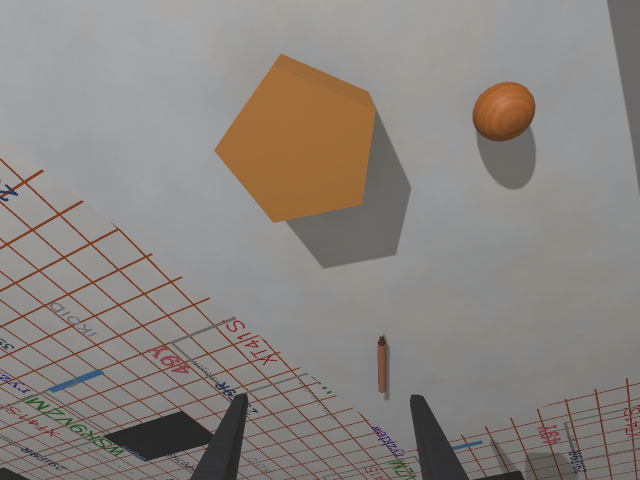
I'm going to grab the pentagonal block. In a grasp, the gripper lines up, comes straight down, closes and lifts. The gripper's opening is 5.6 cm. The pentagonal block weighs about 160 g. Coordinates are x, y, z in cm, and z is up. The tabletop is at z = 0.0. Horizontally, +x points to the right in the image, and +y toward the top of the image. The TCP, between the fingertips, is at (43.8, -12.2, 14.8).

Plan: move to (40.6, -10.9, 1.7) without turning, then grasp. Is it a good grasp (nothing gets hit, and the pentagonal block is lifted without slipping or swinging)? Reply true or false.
false
